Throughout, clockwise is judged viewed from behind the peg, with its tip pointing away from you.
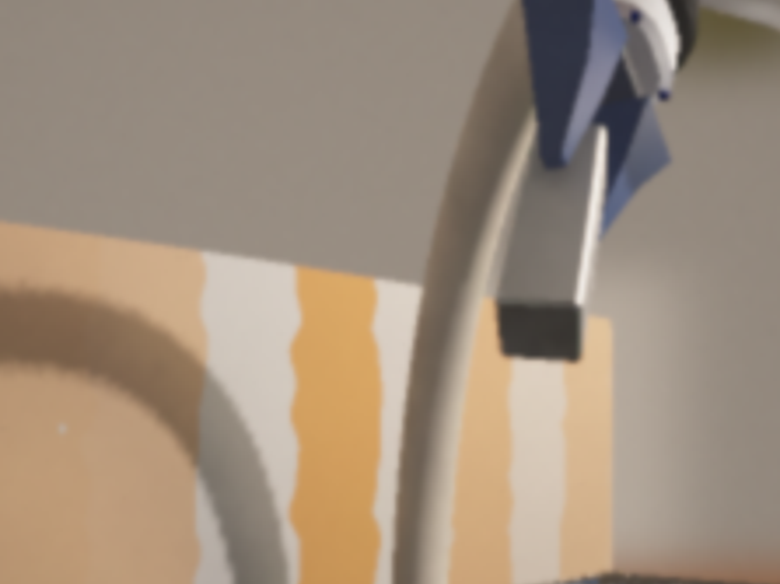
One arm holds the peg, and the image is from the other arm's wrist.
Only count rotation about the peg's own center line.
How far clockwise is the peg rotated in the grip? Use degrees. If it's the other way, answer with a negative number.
-17
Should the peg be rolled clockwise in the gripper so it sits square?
yes
